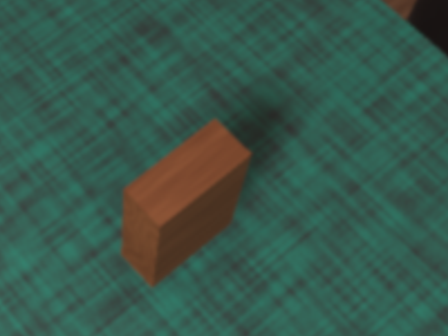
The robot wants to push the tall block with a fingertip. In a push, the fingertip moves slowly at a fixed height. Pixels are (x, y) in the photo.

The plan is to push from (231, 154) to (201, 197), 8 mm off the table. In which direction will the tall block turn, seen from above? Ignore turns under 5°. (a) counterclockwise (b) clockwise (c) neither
c

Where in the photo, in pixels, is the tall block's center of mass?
(181, 207)

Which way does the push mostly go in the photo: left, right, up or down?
down
